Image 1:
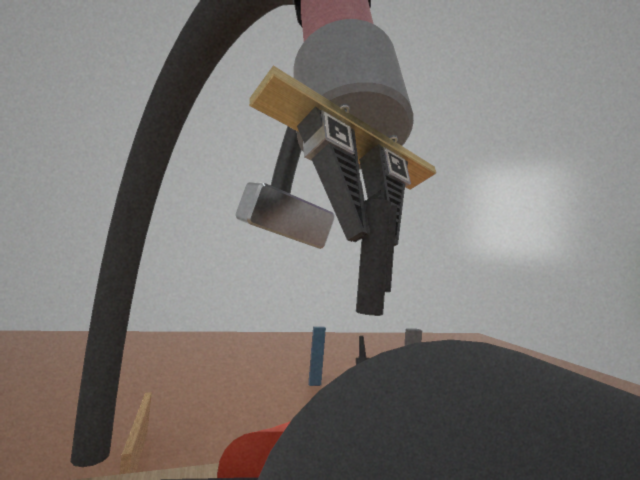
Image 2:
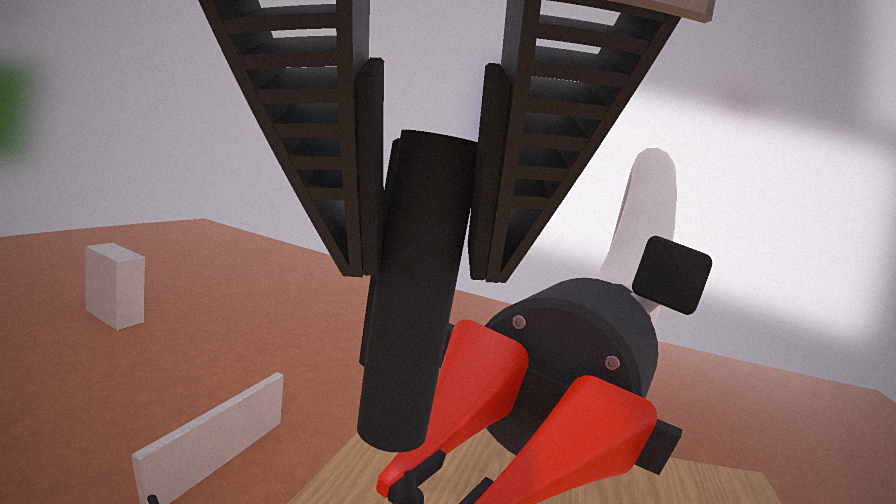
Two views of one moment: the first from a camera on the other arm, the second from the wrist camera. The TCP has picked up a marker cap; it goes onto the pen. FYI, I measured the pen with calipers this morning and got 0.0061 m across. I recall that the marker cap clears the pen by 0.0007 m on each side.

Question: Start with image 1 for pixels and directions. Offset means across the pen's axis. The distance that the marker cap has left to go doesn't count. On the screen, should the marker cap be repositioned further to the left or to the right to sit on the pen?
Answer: It should be repositioned further to the left.

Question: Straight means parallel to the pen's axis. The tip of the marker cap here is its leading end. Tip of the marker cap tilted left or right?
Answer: Left

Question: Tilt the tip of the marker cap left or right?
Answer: Right

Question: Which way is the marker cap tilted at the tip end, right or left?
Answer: Left

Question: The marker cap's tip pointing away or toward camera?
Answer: away
